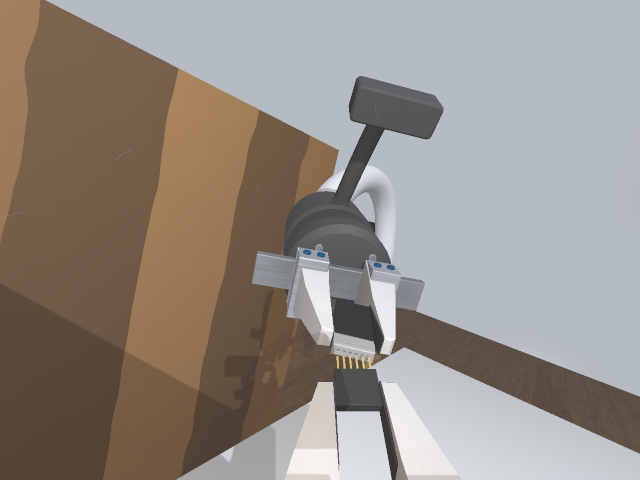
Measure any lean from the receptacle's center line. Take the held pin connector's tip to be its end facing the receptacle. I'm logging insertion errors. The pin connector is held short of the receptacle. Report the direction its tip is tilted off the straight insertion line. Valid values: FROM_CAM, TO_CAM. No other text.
TO_CAM
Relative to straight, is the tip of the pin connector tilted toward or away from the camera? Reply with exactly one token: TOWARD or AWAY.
TOWARD
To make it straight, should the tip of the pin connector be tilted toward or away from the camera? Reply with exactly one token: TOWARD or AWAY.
AWAY
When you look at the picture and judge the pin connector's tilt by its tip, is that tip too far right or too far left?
The tip is too far left.
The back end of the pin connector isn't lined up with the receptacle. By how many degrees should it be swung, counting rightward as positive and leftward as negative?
-4°
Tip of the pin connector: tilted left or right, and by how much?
Left by 4°
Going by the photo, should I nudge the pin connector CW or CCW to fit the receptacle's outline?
Nudge it 11° CW.
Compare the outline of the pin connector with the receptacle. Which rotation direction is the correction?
Clockwise
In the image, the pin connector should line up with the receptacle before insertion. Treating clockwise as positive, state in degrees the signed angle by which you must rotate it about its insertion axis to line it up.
+11°
